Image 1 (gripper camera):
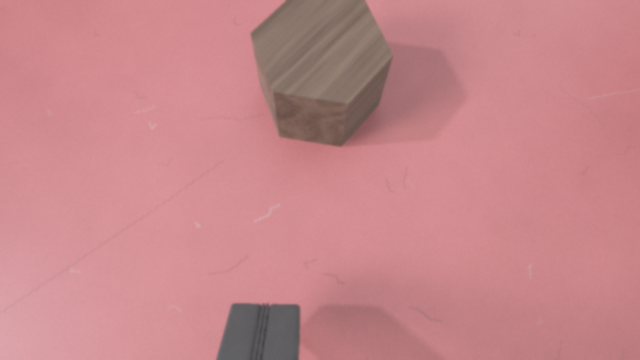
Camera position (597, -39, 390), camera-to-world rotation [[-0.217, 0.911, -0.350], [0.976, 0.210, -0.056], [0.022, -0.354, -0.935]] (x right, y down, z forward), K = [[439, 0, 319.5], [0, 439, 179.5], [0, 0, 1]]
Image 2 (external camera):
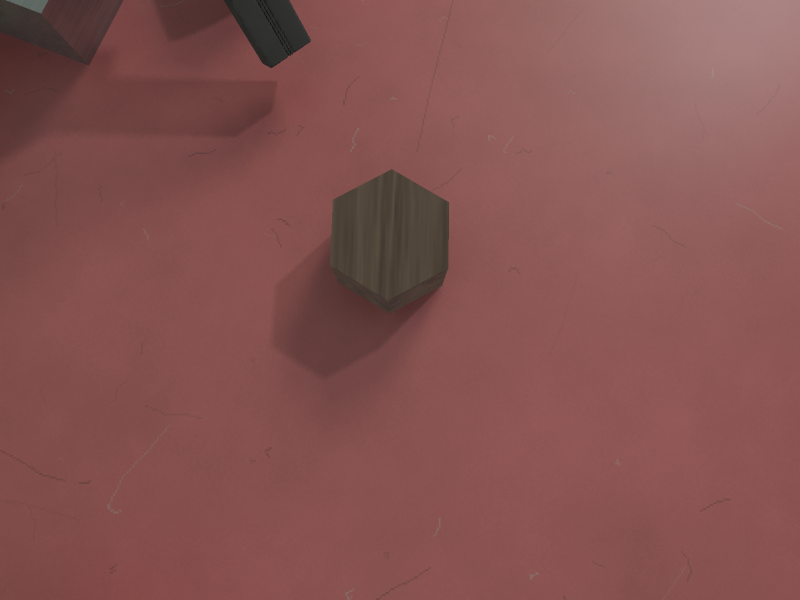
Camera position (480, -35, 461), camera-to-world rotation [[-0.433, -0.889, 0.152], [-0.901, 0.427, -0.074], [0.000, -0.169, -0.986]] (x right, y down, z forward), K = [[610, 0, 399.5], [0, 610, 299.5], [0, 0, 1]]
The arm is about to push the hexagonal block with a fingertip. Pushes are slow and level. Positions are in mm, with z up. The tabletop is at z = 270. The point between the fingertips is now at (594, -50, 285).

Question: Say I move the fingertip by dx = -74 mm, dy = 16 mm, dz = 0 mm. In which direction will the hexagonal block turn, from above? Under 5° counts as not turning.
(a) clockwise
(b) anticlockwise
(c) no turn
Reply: b
